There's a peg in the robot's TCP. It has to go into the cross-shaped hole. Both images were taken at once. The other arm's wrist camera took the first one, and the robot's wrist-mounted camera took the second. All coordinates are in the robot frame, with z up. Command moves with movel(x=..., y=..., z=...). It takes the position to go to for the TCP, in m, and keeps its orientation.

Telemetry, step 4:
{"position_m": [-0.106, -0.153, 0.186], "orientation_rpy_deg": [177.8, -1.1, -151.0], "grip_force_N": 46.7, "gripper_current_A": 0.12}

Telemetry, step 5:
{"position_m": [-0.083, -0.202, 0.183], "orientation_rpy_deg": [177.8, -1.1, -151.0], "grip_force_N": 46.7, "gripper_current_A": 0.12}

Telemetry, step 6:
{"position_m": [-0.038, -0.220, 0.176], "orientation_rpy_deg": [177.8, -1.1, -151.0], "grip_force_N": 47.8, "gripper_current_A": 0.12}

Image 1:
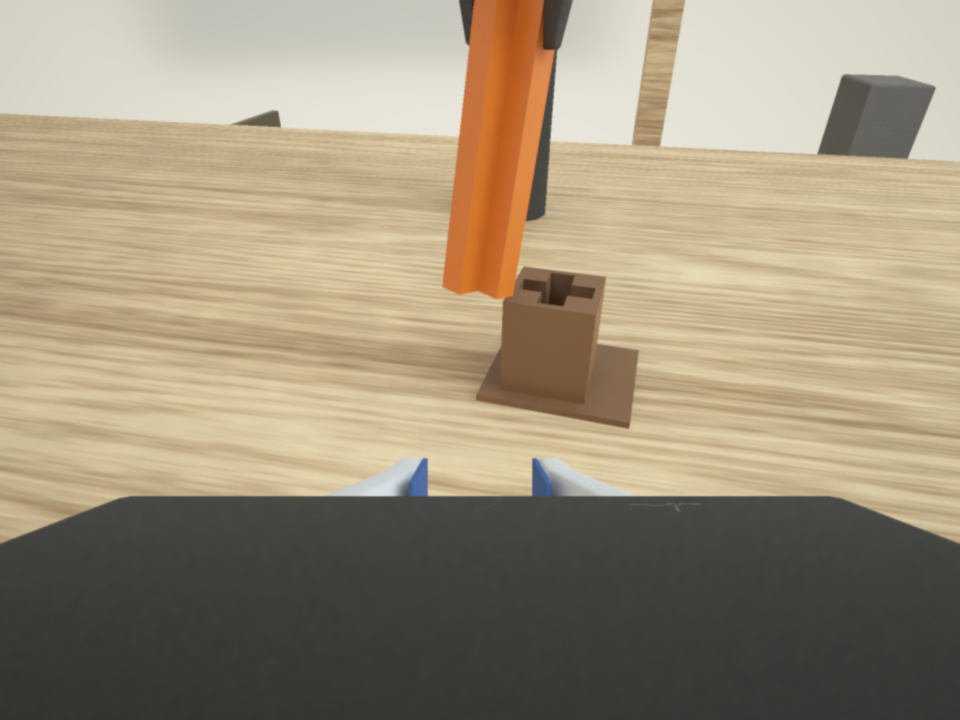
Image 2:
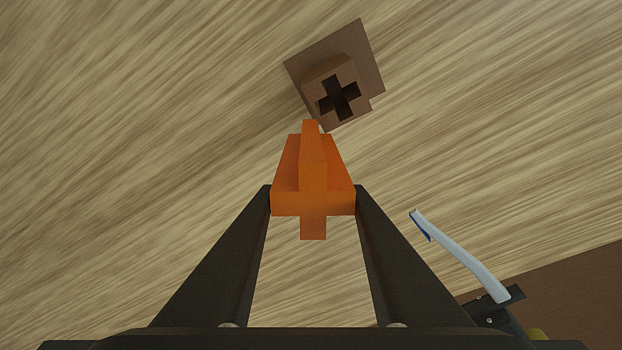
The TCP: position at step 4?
[-0.106, -0.153, 0.186]
